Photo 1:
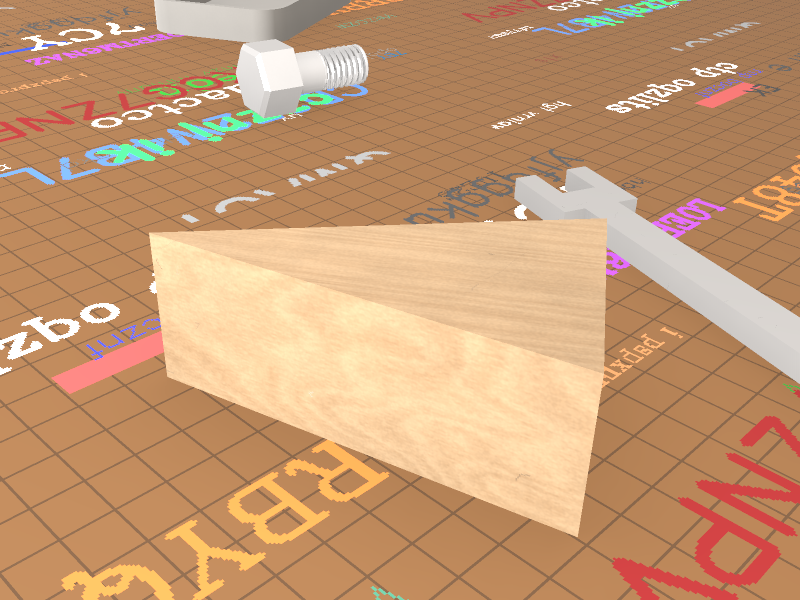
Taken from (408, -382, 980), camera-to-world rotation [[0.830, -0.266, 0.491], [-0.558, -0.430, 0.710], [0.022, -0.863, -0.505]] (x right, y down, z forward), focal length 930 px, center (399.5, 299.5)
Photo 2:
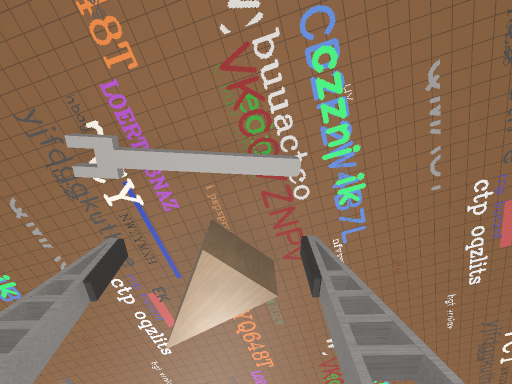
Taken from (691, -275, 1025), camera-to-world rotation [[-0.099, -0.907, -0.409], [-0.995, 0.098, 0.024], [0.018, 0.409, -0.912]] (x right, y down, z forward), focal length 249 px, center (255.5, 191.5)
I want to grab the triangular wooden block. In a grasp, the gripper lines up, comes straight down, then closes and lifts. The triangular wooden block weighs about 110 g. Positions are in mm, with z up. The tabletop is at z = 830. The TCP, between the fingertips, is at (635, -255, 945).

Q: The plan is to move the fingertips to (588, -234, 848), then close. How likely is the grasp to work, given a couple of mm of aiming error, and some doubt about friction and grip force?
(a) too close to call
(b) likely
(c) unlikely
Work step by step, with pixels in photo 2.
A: Open fingertips: (174, 223) and (256, 222)
Their height above the table: 18 mm
Way in: clear.
Between the pads: nothing. They close 3 mm to the side of it.
Answer: c

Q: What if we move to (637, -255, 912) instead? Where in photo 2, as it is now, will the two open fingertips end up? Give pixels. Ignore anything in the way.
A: (155, 202) and (288, 201)

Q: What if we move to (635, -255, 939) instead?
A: (133, 237) and (297, 235)

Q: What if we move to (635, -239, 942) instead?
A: (92, 246) and (261, 243)

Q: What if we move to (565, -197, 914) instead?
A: (92, 317) and (201, 315)
